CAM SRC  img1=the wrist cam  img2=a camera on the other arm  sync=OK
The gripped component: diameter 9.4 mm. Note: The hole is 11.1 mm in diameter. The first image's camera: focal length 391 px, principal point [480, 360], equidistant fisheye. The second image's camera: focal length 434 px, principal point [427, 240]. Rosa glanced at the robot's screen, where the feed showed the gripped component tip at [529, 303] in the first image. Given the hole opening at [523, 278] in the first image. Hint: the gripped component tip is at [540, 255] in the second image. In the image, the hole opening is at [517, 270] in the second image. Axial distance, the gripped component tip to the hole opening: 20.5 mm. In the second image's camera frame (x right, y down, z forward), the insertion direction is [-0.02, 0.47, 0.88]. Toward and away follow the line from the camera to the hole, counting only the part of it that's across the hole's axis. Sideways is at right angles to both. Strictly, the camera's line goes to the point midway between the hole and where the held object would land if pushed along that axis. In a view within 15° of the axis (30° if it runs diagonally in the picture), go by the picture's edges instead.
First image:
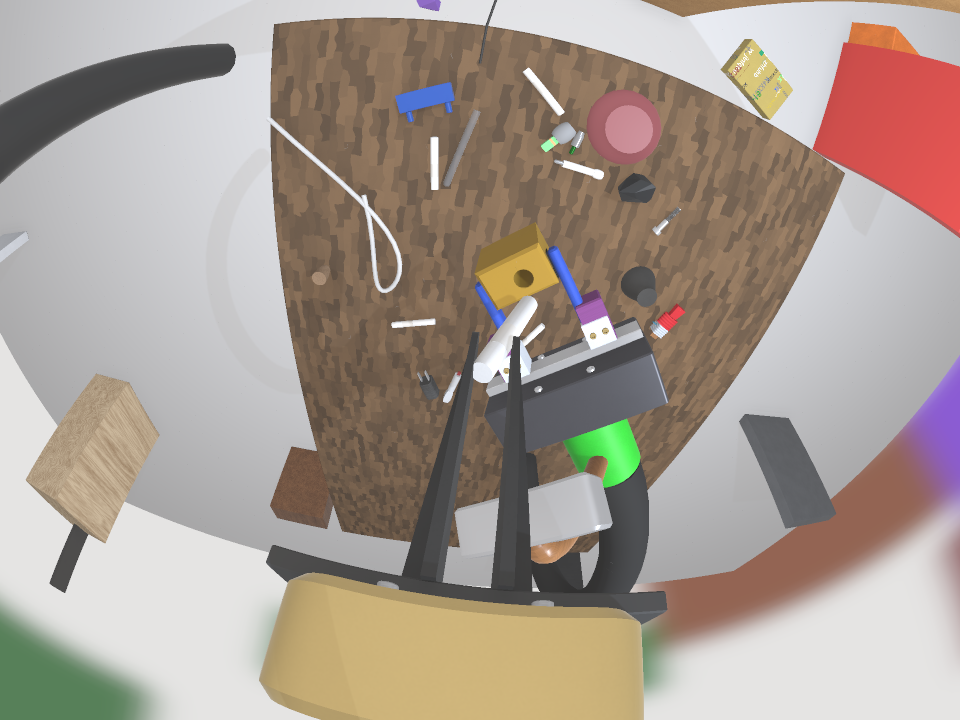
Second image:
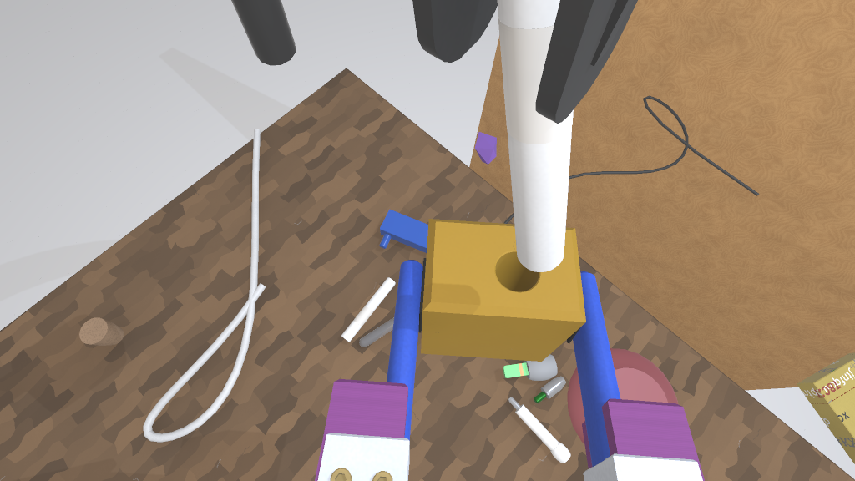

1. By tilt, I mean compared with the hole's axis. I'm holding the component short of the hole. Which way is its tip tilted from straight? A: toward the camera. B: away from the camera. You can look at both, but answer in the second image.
A

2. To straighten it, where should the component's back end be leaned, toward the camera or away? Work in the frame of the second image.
It should be leaned toward the camera.

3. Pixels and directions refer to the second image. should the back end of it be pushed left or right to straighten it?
right

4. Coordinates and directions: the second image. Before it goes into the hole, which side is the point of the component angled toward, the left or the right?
It's angled toward the right.

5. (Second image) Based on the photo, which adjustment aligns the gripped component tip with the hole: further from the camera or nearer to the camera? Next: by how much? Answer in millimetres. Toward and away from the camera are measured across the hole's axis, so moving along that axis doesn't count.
Further, 5 mm

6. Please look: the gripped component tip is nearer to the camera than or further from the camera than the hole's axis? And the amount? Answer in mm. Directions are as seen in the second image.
Nearer, 5 mm

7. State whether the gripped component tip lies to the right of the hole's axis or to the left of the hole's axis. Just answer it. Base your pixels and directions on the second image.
Right

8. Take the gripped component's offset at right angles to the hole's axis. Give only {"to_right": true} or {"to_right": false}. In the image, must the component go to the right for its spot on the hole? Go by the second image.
{"to_right": false}

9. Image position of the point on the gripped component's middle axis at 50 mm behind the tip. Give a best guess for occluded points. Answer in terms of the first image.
[496, 351]

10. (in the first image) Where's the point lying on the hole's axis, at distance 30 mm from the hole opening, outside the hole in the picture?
[523, 303]

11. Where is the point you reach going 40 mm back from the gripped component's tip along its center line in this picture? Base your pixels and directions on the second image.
[538, 82]

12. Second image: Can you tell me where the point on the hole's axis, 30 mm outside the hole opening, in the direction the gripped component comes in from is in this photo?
[549, 207]

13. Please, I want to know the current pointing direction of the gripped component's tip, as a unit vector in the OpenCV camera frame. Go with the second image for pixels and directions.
[0.20, 0.61, 0.76]

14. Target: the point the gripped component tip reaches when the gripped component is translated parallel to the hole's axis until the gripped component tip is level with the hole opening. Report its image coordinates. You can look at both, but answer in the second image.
[519, 291]

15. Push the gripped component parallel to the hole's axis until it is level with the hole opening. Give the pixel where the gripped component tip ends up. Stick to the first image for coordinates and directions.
[528, 286]
